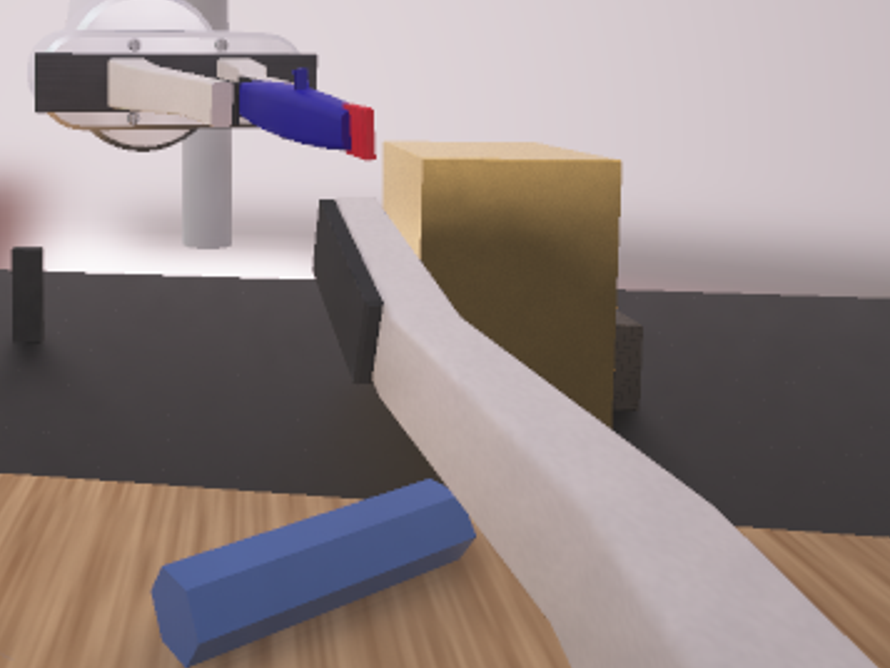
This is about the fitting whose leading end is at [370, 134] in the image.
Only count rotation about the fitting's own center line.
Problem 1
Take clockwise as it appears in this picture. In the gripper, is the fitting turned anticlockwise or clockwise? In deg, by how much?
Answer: 7° anticlockwise

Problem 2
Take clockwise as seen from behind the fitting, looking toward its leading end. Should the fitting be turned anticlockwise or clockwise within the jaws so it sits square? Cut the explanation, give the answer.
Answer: anticlockwise

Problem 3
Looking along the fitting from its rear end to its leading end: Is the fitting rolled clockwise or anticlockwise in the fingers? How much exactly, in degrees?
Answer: 7° clockwise
